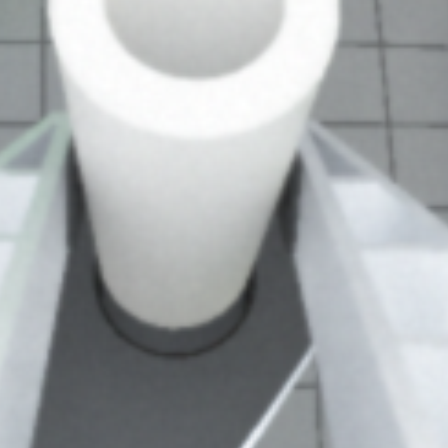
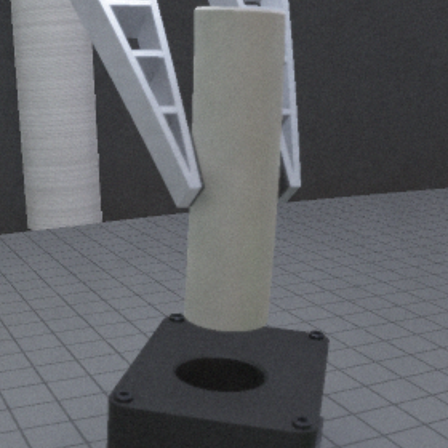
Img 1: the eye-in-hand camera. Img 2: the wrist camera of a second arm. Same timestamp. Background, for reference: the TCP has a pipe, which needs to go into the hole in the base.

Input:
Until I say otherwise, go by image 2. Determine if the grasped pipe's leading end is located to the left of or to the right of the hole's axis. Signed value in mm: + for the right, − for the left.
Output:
0
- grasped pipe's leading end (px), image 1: [175, 252]
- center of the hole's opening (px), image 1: [175, 276]
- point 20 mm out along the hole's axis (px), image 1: [177, 253]
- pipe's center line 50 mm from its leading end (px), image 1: [182, 170]
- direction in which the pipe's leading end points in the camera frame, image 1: [0.06, 0.26, 0.97]
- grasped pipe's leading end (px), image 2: [226, 316]
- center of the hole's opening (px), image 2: [220, 371]
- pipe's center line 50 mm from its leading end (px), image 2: [234, 175]
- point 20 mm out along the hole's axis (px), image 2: [224, 319]
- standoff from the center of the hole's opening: 21 mm
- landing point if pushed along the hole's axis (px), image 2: [221, 371]
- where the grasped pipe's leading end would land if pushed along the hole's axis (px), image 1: [173, 276]
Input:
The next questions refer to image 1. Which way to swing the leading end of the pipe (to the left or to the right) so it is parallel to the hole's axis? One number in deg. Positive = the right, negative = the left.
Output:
0.0
